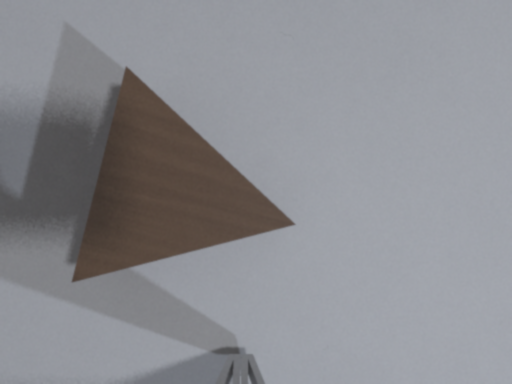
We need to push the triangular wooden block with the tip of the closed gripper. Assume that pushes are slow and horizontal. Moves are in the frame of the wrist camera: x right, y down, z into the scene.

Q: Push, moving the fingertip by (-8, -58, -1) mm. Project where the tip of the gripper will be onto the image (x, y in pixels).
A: (213, 171)

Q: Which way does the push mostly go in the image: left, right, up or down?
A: up

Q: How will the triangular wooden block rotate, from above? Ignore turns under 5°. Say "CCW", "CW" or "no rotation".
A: CCW

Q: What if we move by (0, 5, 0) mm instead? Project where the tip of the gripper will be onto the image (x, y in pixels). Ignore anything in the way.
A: (240, 377)

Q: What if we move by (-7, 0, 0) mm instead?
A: (217, 361)
